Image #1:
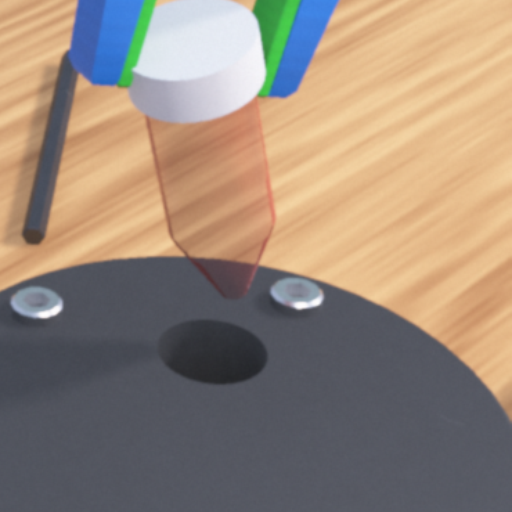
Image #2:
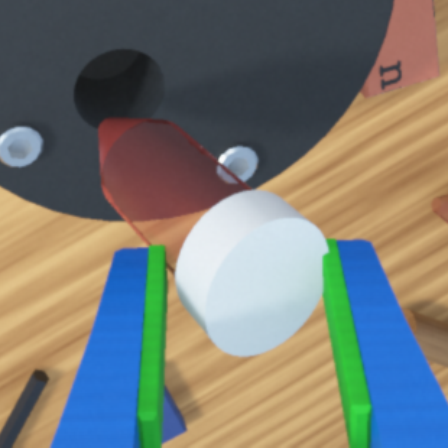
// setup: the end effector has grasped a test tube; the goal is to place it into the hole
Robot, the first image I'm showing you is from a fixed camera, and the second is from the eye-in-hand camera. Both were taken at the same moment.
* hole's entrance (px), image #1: (212, 351)
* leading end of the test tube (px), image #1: (234, 290)
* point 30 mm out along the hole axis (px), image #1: (234, 145)
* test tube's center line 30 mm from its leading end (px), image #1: (199, 103)
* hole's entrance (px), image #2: (119, 91)
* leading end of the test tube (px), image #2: (108, 128)
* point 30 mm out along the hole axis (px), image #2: (164, 212)
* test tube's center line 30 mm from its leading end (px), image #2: (221, 240)
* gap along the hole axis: 7.7 mm
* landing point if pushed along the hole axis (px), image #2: (100, 101)
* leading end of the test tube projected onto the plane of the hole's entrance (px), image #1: (228, 340)
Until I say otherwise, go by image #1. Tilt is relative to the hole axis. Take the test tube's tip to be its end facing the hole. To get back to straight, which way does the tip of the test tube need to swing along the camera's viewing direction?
Toward the camera
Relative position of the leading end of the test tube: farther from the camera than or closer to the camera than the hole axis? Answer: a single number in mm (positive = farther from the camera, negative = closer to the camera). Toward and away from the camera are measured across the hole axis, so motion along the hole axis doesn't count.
2.7
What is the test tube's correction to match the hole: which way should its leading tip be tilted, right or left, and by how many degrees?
Left, 12 degrees
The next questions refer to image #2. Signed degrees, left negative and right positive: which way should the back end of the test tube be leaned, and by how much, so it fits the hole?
-16°
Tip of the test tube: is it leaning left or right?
Left.
